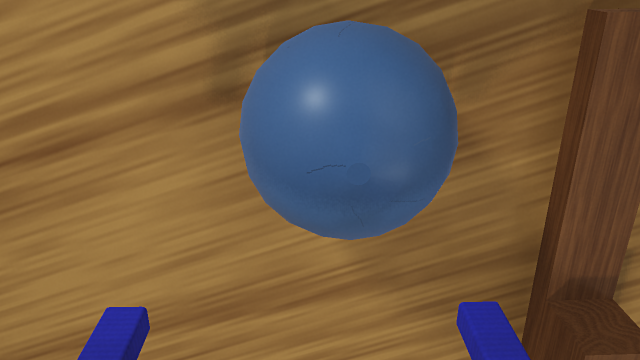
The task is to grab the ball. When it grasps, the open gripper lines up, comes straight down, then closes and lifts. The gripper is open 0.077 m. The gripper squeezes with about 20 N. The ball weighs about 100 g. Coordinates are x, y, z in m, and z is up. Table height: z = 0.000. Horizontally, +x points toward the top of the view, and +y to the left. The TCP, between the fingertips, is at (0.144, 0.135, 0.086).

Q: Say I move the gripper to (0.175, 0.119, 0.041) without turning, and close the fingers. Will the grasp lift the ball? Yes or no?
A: Yes

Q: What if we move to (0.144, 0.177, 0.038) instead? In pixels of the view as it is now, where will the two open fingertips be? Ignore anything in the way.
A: (61, 226) and (291, 224)

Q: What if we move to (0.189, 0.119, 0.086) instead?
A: (195, 148) and (551, 146)

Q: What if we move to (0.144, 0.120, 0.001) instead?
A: (244, 178) and (432, 177)

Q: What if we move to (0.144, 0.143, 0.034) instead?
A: (168, 218) and (390, 216)
